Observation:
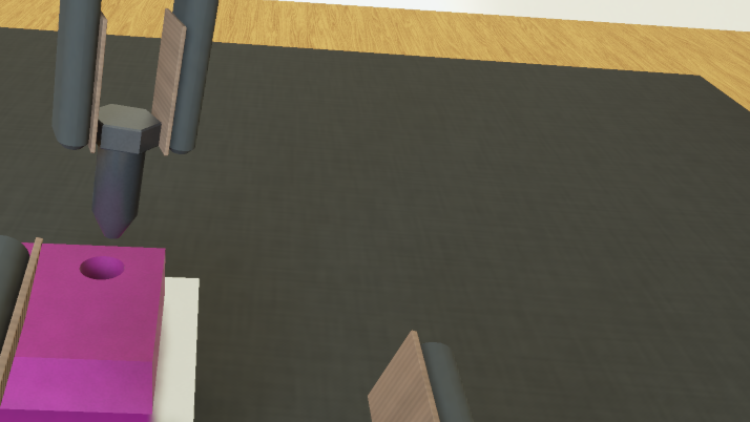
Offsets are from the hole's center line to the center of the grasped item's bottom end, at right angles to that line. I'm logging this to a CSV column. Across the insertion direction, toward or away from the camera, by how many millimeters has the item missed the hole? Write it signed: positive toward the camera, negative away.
1.4

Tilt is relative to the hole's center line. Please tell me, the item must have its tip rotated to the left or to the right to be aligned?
To the right.

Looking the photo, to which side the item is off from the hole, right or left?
Right
